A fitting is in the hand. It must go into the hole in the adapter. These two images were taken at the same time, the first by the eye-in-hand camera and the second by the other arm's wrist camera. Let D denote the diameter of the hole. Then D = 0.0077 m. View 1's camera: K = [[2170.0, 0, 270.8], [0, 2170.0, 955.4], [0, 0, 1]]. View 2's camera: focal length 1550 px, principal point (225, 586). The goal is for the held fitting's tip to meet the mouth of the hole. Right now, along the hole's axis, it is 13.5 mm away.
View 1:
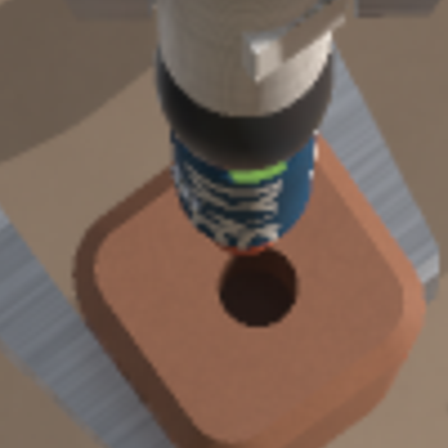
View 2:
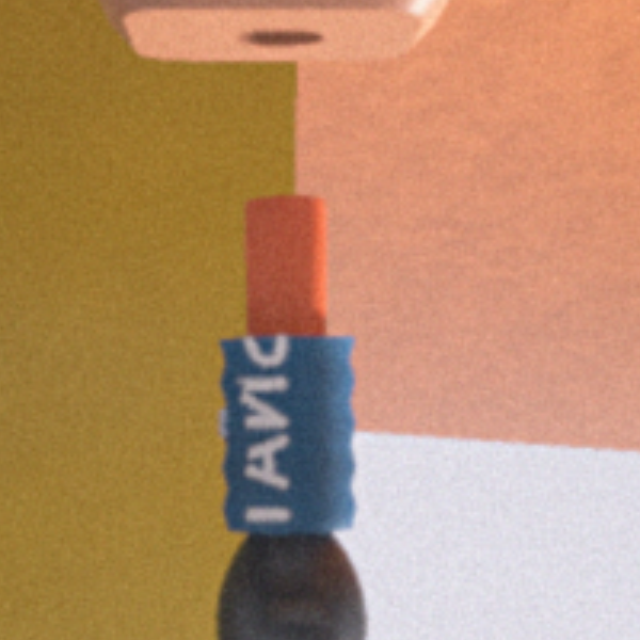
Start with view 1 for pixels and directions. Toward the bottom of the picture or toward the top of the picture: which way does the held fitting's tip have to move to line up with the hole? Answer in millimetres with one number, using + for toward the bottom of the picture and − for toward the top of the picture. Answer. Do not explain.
+3.2

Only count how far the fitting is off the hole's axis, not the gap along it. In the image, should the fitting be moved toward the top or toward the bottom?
Bottom

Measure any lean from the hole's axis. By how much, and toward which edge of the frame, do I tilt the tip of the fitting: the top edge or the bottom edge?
4° toward the top edge

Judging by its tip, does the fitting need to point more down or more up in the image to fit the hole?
up

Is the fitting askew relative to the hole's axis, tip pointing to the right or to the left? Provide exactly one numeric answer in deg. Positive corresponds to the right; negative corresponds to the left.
+1
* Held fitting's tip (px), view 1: (243, 218)
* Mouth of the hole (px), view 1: (257, 286)
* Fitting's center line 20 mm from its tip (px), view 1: (243, 144)
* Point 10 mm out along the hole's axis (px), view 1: (260, 264)
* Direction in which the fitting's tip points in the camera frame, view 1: [-0.01, -0.04, 1.00]
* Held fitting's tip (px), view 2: (285, 200)
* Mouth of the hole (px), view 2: (279, 38)
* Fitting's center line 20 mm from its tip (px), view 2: (288, 442)
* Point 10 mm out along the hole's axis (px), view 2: (277, 161)
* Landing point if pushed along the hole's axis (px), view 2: (287, 30)
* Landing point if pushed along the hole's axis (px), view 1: (240, 252)

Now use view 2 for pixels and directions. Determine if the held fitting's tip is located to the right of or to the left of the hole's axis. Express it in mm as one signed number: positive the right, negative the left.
+0.6
